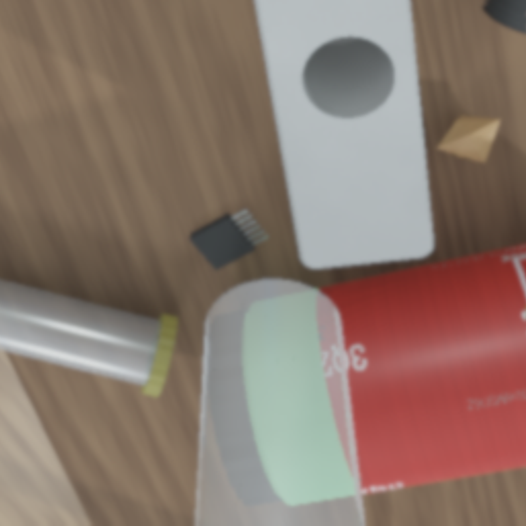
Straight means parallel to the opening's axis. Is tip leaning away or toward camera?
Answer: toward
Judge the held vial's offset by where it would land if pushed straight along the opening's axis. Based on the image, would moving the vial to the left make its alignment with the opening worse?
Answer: Yes
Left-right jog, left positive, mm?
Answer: -18.7 mm
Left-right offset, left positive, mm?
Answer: 18.7 mm
